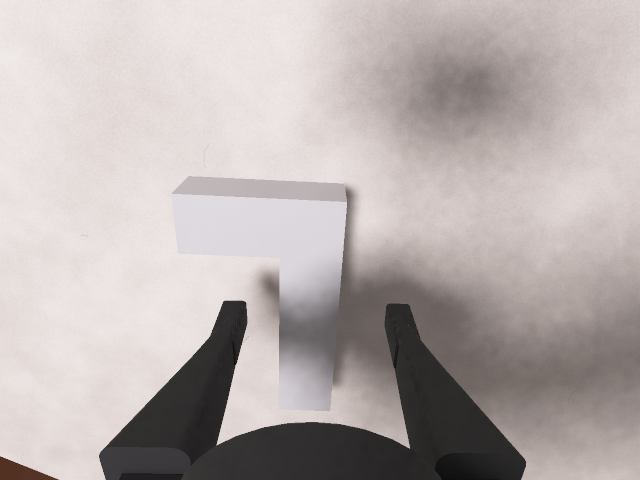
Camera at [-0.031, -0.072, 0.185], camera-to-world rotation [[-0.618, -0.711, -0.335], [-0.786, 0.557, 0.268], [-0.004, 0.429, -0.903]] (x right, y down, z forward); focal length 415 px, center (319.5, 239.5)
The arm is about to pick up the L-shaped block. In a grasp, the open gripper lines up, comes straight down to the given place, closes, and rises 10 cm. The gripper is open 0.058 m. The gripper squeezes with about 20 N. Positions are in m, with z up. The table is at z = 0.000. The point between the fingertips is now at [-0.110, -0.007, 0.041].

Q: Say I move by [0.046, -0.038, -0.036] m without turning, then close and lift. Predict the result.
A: The fingers miss it, and close on air.

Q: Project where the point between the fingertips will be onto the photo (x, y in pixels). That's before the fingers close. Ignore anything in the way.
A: [319, 151]
